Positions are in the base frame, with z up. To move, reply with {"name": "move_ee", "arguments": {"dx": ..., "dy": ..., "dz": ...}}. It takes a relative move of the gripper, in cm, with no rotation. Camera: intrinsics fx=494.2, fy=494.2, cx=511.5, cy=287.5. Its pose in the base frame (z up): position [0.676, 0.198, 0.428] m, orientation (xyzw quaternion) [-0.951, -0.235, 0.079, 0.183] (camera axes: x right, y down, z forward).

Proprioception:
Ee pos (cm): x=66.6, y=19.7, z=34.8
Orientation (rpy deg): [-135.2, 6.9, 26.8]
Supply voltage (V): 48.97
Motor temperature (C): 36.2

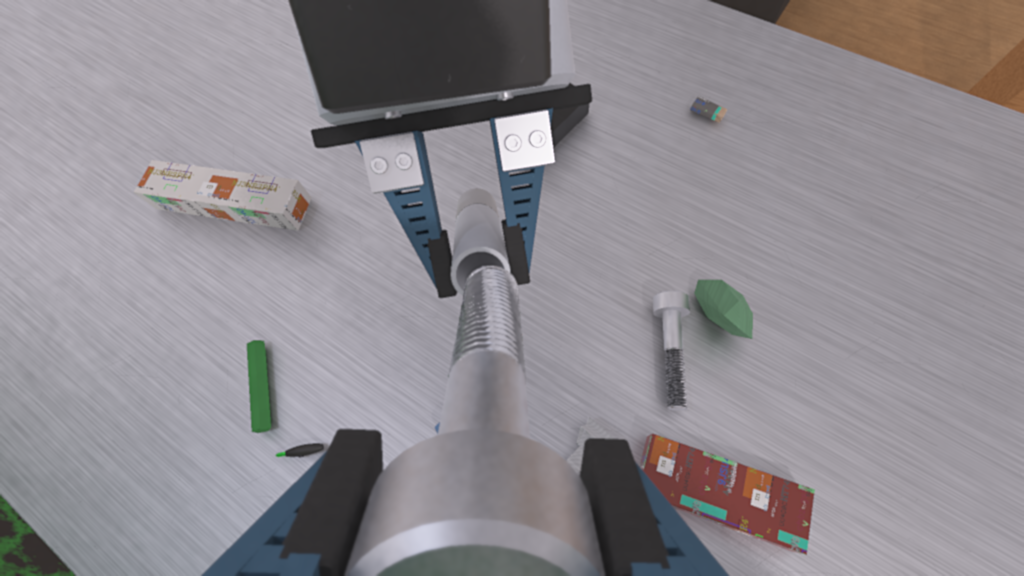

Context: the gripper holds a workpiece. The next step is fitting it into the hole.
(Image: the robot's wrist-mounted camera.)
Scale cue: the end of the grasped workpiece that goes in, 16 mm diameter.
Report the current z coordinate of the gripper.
34.8
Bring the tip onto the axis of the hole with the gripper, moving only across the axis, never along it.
{"name": "move_ee", "arguments": {"dx": -0.1, "dy": -0.4, "dz": -0.3}}
